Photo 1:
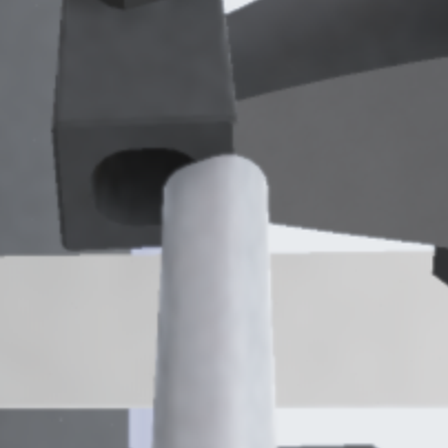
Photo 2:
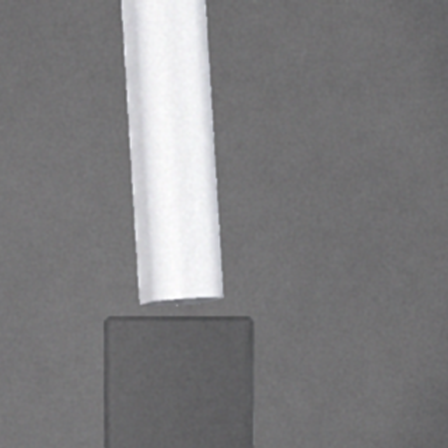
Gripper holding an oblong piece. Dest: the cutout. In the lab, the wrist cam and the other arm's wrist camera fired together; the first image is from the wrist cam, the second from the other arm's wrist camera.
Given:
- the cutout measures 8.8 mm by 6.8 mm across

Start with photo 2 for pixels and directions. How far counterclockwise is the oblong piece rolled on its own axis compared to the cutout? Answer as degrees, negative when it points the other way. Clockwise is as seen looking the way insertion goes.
+21
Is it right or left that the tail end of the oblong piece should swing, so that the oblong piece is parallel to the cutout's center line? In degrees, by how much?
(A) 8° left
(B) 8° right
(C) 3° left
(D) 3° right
D
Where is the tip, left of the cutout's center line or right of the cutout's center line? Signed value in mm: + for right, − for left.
0
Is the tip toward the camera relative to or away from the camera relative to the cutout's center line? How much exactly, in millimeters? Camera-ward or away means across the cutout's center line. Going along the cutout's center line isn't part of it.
toward, 5 mm
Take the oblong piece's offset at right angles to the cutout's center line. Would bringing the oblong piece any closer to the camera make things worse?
Yes
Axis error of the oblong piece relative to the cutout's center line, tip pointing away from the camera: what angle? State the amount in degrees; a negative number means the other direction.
-3
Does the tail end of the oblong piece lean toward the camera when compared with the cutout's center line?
no
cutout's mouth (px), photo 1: x=147, y=187
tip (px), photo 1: x=215, y=191
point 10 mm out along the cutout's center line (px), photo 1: x=149, y=265
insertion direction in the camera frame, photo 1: [-0.04, -0.56, 0.82]
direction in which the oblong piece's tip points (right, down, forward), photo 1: [0.01, -0.61, 0.79]
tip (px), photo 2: x=181, y=301
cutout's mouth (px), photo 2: x=179, y=316
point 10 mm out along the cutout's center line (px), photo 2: x=179, y=194
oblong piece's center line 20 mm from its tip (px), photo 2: x=165, y=43
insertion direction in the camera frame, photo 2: [0.00, 1.00, 0.05]
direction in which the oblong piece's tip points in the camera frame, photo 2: [0.06, 1.00, 0.00]
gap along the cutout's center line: 1 mm
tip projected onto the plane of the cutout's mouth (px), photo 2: x=181, y=316
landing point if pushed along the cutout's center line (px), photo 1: x=214, y=183
